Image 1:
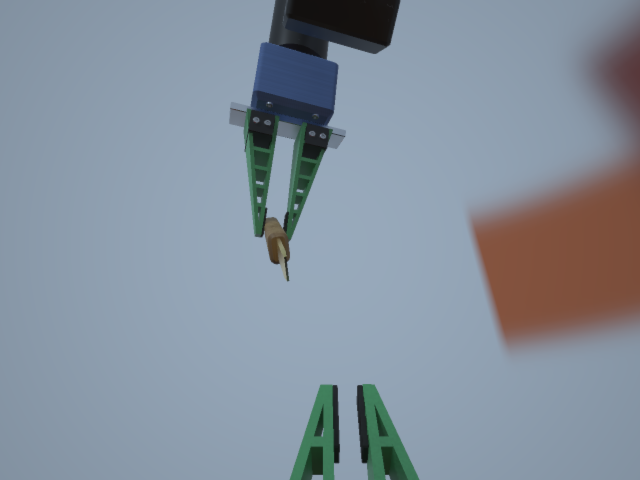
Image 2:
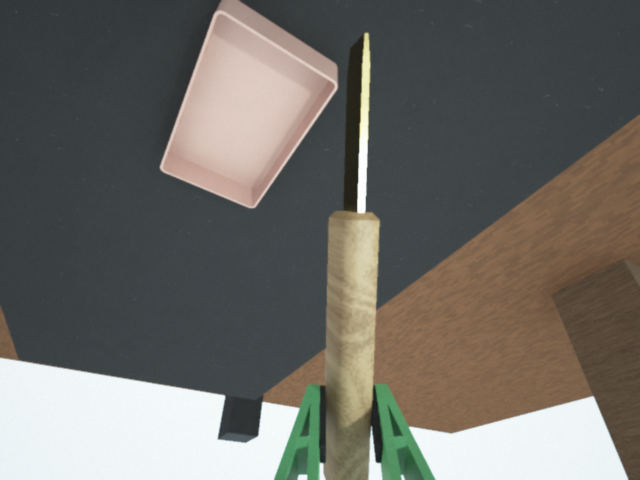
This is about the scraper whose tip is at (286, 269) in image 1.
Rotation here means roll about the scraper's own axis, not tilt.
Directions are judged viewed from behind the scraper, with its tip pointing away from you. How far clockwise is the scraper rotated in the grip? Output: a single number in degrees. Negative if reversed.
17.4

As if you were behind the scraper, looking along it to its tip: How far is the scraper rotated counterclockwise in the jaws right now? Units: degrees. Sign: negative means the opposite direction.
-17.4

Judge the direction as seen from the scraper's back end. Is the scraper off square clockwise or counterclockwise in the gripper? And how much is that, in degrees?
Clockwise, 17.4°
